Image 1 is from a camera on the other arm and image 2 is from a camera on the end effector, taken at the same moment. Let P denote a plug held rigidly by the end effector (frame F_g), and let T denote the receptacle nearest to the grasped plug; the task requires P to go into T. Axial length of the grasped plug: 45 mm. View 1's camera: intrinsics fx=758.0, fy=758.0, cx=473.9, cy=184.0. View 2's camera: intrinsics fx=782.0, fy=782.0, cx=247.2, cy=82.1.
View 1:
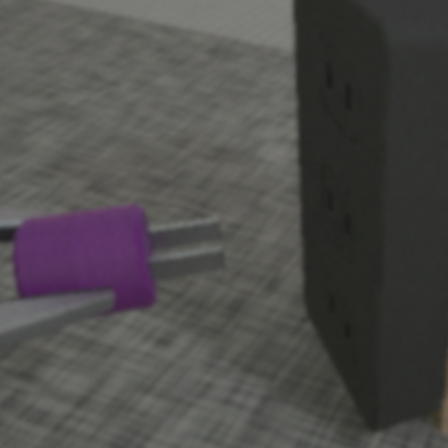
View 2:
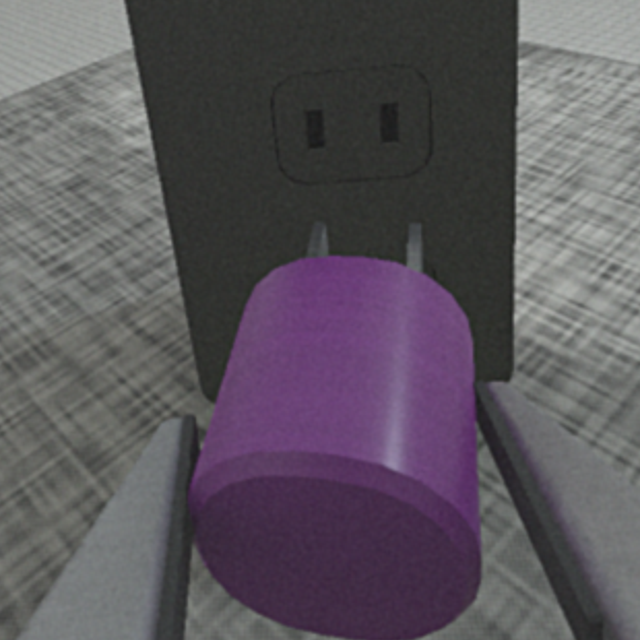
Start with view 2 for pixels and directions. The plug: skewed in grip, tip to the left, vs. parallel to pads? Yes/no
No
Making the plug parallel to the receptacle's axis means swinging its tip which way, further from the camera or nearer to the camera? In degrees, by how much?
2° further
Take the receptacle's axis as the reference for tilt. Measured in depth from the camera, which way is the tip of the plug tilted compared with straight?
Toward the camera
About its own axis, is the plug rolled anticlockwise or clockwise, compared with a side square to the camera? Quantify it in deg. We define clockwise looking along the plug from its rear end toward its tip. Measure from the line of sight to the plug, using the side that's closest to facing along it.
9° anticlockwise
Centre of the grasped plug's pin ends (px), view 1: (222, 242)
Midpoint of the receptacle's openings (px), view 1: (338, 214)
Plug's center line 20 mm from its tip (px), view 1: (138, 256)
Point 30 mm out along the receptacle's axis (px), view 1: (228, 238)
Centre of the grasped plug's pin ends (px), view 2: (368, 240)
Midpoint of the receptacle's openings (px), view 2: (352, 127)
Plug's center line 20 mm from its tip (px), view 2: (354, 350)
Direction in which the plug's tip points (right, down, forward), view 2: [0.21, -0.45, 0.87]
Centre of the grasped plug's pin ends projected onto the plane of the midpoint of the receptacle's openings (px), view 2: (352, 132)
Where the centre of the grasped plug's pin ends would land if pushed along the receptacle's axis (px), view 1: (338, 216)
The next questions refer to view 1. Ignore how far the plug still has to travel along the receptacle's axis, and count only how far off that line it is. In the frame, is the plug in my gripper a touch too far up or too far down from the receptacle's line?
down
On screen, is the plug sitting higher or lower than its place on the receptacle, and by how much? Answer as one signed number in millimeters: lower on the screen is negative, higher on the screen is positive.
-1 mm
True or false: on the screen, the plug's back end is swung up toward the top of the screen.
True
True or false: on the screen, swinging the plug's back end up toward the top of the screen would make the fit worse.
True
